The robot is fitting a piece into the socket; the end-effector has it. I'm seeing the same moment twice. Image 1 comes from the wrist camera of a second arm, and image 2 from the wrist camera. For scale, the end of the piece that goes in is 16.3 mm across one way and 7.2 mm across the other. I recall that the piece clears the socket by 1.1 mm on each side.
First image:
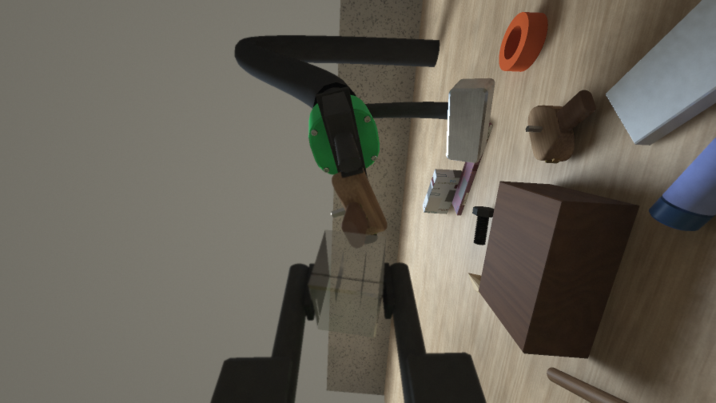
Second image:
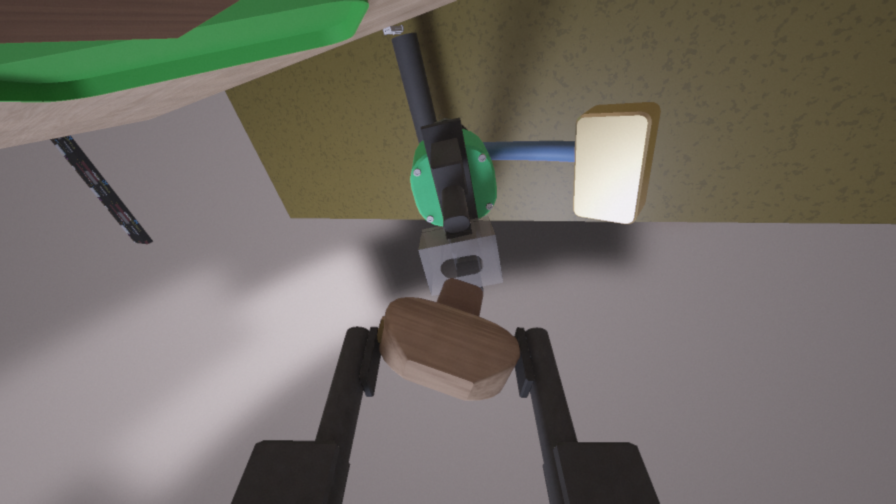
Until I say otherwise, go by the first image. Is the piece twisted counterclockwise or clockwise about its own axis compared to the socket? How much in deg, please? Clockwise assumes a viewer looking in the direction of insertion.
27° clockwise
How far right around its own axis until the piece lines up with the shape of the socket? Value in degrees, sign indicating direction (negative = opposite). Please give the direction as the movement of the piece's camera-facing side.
27
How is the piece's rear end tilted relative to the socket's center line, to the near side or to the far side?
Far side
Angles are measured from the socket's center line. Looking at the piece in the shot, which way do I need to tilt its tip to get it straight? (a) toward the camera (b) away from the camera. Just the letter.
b
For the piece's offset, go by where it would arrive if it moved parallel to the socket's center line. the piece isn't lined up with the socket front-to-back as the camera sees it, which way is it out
back, away from the camera
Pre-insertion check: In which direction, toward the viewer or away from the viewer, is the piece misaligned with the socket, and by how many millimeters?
Away from the viewer, 0.7 mm
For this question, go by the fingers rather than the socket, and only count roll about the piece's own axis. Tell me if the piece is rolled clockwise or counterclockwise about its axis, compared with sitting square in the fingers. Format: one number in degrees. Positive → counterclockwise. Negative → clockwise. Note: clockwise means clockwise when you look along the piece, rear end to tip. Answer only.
-14
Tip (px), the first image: (352, 235)
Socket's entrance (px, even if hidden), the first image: (354, 258)
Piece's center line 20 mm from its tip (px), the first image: (358, 212)
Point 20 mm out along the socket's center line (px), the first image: (360, 224)
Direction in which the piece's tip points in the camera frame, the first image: [-0.12, 0.48, -0.87]
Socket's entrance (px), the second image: (461, 266)
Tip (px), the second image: (463, 288)
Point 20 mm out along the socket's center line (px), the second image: (464, 292)
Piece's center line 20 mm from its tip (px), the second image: (454, 322)
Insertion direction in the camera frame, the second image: [-0.01, -0.43, 0.90]
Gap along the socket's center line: 13.1 mm
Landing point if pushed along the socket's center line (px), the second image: (462, 272)
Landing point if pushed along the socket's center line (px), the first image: (348, 258)
